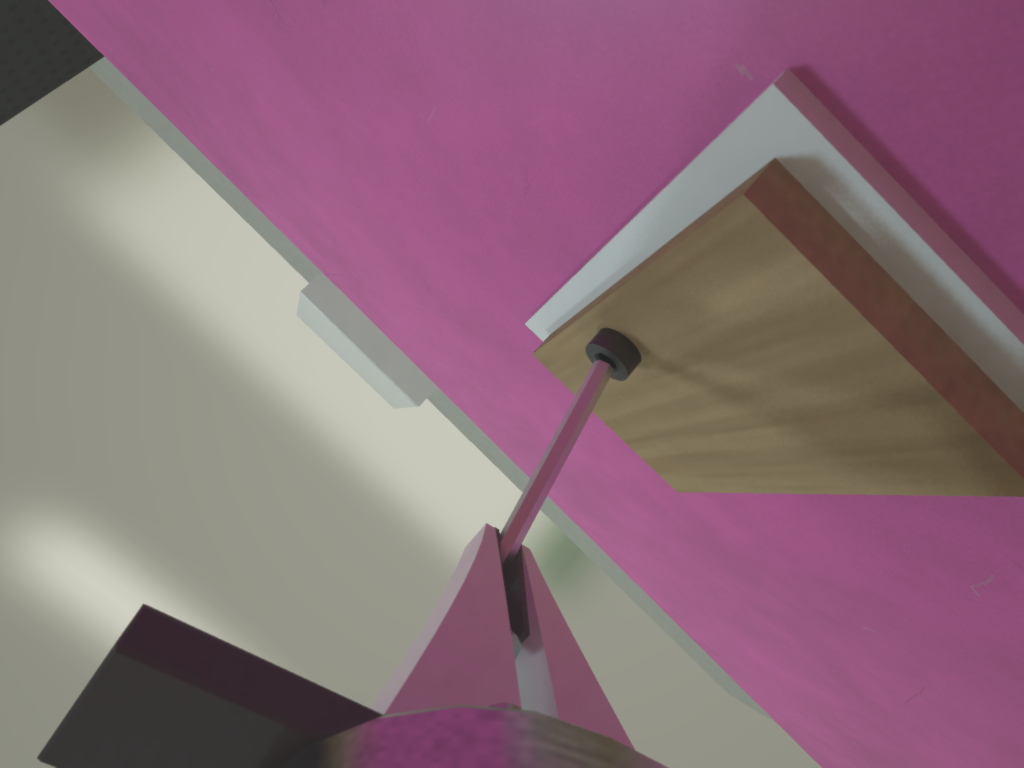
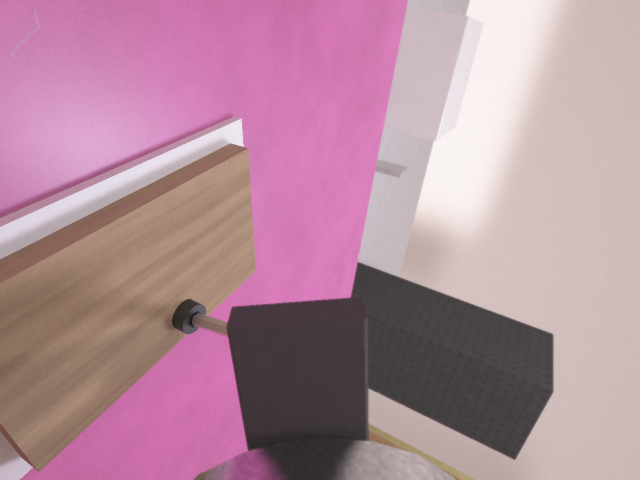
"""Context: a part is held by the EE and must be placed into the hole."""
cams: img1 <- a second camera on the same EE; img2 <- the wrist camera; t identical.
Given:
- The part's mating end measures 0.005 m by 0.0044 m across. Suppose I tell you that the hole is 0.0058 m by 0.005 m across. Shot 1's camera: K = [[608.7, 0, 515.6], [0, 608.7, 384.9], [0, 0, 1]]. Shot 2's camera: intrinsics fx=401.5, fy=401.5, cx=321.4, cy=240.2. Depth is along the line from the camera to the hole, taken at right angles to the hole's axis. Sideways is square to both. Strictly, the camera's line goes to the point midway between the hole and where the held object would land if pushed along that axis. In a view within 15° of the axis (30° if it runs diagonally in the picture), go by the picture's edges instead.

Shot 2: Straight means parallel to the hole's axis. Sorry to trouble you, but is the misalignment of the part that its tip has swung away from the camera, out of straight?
Yes
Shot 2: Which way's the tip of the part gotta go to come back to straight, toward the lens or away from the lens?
Toward
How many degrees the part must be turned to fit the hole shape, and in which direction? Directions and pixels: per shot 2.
9° counterclockwise
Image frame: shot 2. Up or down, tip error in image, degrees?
Down 6°
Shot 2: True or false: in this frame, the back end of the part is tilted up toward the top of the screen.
True
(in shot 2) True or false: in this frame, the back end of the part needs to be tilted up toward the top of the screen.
False
